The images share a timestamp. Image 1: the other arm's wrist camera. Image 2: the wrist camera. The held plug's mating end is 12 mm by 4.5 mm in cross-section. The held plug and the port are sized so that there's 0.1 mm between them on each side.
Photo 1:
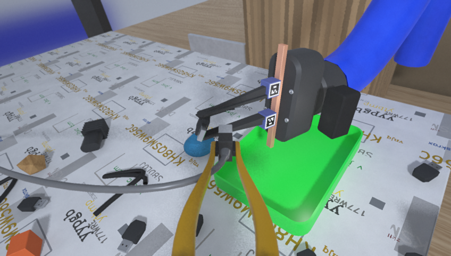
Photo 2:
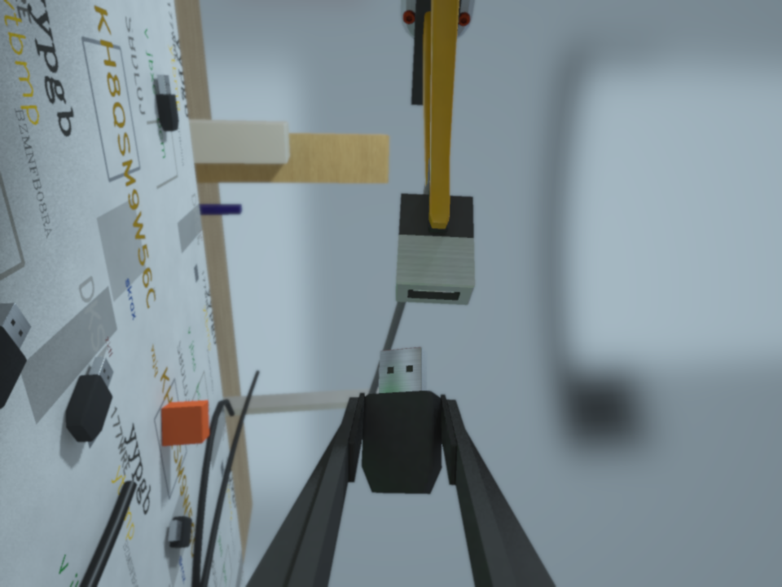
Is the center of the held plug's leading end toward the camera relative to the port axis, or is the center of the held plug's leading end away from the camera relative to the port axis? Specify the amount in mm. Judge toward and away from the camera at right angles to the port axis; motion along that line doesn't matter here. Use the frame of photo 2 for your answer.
away, 20.4 mm

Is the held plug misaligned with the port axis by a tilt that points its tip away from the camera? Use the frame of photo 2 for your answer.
no

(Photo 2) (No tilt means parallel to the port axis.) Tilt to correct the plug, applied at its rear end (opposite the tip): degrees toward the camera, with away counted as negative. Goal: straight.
2°

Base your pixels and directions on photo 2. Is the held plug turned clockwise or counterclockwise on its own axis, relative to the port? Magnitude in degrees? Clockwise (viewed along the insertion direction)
counterclockwise, 22°

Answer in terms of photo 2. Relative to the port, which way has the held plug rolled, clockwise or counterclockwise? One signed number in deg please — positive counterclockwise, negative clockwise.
+22

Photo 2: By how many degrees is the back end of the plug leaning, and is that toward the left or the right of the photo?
2°, toward the right.

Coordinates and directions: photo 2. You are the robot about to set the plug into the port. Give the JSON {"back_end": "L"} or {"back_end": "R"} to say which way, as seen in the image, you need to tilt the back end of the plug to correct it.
{"back_end": "L"}

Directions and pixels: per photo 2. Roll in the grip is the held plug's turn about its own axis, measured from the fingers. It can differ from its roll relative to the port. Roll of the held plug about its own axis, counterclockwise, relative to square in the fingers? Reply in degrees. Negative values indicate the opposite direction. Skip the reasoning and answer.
+21
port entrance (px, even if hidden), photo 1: (225, 134)
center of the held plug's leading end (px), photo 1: (201, 135)
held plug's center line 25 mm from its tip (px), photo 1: (203, 121)
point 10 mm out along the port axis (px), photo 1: (225, 127)
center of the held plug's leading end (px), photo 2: (403, 350)
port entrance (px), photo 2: (433, 295)
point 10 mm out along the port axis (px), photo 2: (432, 334)
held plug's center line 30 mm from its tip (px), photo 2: (401, 468)
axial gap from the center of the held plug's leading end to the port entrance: 7.3 mm
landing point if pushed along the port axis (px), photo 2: (404, 325)
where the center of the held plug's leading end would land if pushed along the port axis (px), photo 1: (200, 140)
